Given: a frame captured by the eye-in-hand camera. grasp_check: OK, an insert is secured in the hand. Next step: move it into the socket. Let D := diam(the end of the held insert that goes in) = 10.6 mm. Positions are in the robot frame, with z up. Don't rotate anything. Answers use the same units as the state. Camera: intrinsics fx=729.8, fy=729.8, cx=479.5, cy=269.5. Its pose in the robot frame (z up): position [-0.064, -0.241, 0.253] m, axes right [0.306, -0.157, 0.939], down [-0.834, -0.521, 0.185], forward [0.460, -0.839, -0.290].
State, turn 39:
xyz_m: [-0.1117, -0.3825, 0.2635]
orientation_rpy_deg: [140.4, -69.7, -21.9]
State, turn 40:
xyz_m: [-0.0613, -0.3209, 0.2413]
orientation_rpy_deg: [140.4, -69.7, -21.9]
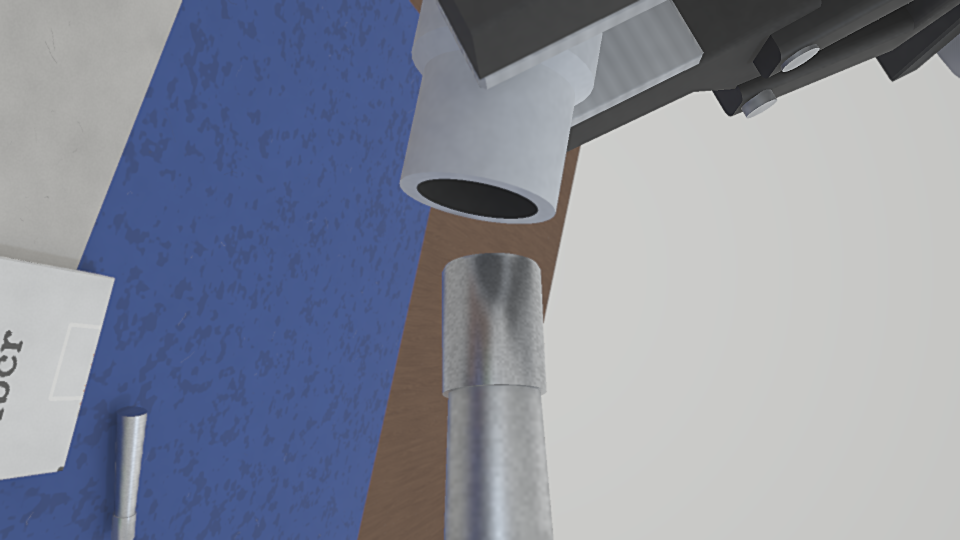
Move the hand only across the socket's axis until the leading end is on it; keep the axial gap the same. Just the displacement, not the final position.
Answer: [-0.0037, 0.0107, 0.0006]
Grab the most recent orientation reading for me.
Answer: [140.4, -69.7, -21.9]
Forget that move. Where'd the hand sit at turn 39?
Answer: [-0.1117, -0.3825, 0.2635]
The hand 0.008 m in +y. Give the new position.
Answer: [-0.0613, -0.3129, 0.2413]
